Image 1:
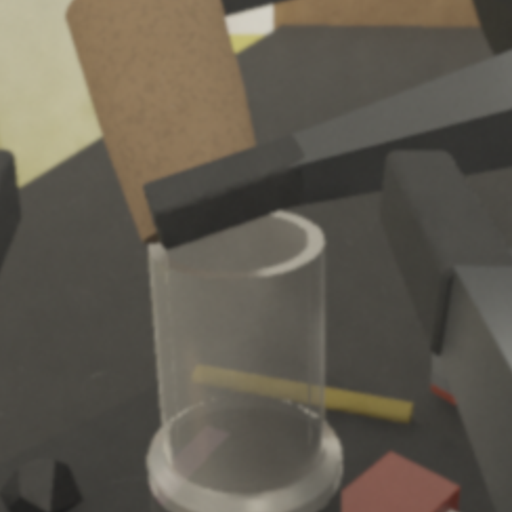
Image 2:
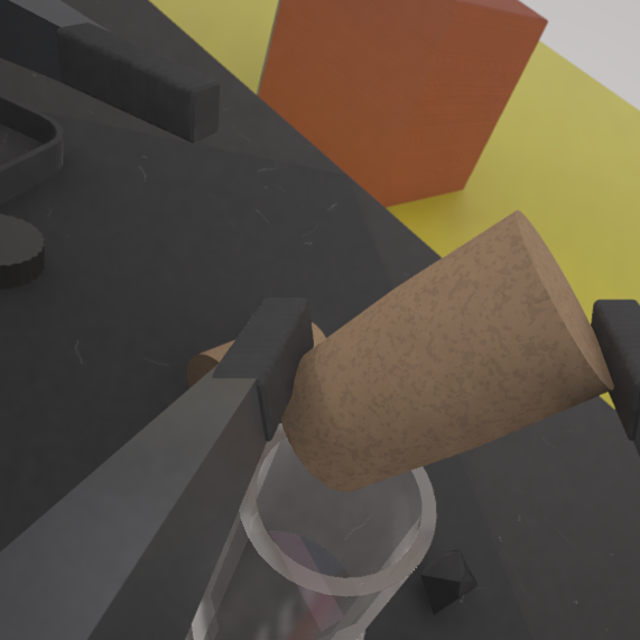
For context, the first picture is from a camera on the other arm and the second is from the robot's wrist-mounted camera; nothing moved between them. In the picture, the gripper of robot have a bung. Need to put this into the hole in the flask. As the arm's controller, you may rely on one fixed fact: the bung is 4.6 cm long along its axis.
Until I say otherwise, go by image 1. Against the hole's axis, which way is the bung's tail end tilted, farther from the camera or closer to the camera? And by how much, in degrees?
farther, 30°

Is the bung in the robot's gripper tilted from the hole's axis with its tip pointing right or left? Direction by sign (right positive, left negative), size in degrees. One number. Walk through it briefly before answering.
Tip at (205, 224)
30 mm back along its center line: (162, 75)
If it were straight, that would be at (197, 64)
The difference has a component of 38.6 px left
At about 5.47 px/mm, that's 38.6 / 5.47 = 7.1 mm
Its tail end leans asin(7.1 / 30) = 14° that way, so its tip points right
Answer: 14

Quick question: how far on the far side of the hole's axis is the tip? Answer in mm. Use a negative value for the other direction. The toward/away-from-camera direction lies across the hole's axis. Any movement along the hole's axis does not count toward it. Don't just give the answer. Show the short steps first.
Image 1: tip at (205, 224), hole at (235, 240)
Image 2: tip at (328, 423), hole at (343, 493)
Let g be the gap along the axis, d the offset away from image 1's camera, and s the offset to the right in image 1
s ≈ -5.6 mm
In image 1 it looks 3.1 mm out along the axis: 0.92 g + 0.4 d + 0.01 s = 3.1
In image 2 it looks -8.2 mm across the axis (right is positive): 1.0 d - 0.01 s = -8.2
Solving: g = 7.0 mm, d = -8.3 mm
Answer: -8.3
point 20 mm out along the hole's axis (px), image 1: (232, 142)
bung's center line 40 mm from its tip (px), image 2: (532, 315)
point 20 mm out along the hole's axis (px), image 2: (383, 423)
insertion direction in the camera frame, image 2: [-0.42, 0.70, 0.58]
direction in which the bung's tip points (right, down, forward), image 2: [-0.84, 0.46, 0.28]
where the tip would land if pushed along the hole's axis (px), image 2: (317, 446)
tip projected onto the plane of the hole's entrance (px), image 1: (207, 259)

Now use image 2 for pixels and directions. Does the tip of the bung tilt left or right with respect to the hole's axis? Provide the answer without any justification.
left
